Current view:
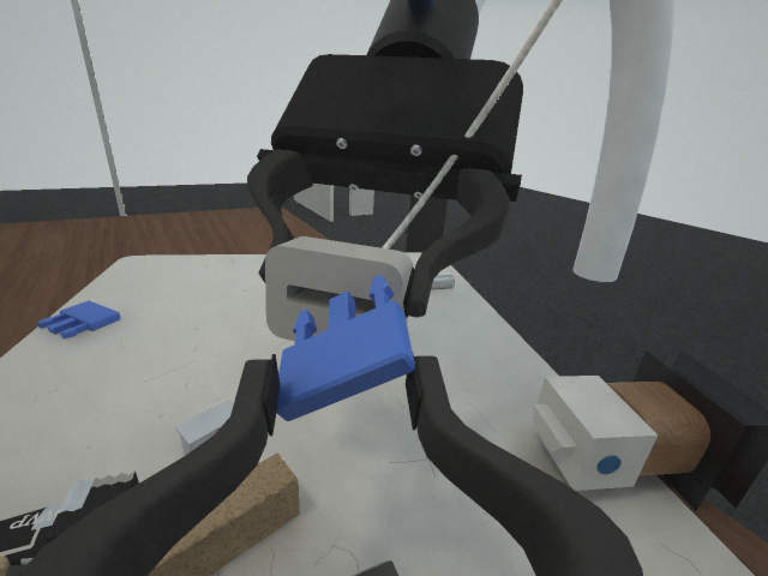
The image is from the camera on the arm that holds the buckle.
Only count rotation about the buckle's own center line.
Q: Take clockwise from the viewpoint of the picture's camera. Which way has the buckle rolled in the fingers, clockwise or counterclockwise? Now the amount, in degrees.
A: 30° counterclockwise

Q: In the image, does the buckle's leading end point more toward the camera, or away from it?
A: away

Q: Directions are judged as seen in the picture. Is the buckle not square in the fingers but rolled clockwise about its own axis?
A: no

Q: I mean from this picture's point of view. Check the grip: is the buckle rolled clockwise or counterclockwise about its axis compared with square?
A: counterclockwise

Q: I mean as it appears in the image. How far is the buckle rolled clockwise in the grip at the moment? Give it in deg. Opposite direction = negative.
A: -30
